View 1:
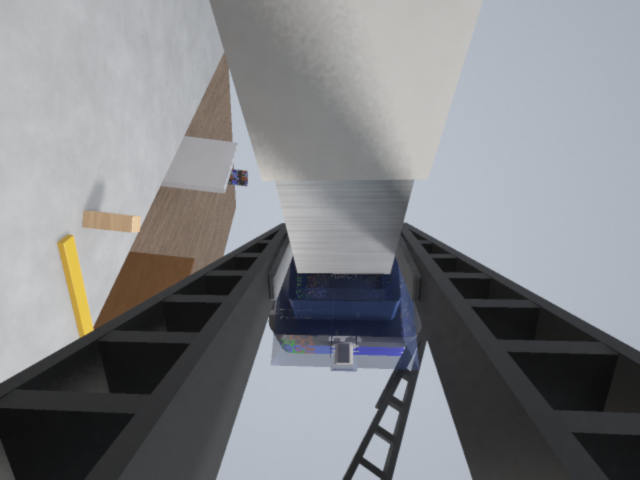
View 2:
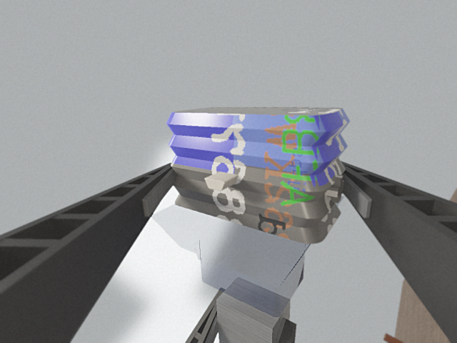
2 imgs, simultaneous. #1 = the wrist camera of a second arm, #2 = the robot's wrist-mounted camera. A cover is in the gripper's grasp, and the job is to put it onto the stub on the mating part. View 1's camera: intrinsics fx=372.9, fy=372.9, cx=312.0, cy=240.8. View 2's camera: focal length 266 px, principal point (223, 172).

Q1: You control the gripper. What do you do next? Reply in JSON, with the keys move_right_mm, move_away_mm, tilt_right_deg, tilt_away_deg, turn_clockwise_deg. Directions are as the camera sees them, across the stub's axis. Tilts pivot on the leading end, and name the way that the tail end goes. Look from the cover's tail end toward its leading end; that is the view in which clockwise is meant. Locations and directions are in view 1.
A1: {"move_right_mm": -0.1, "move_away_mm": 0.1, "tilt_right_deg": 0, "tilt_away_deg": -1, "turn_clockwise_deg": 0}

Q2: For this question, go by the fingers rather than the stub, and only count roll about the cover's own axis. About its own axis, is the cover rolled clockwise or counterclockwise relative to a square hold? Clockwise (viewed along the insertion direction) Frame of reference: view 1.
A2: clockwise
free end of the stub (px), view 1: (343, 246)
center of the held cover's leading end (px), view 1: (343, 262)
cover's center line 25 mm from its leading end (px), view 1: (343, 291)
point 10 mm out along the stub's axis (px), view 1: (343, 262)
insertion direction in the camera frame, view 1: [-0.07, -0.50, -0.86]
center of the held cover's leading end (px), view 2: (252, 279)
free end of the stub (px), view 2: (253, 299)
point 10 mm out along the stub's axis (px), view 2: (252, 279)
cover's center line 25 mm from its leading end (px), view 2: (251, 224)
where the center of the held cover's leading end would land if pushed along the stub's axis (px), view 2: (252, 299)
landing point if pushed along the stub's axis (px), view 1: (343, 246)
